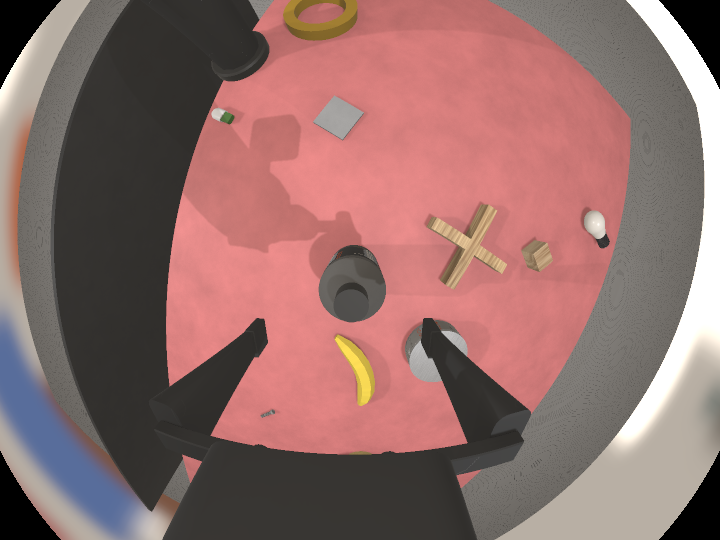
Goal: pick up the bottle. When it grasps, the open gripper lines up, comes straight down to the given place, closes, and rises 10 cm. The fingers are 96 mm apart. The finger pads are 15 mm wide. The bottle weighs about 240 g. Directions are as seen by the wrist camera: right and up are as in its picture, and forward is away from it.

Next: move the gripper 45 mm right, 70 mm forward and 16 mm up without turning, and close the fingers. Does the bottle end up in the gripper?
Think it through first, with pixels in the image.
Open fingertips: (344, 295) and (450, 293)
Their height above the table: 111 mm
Way in: a finger hits the bottle at (341, 294).
Answer: No
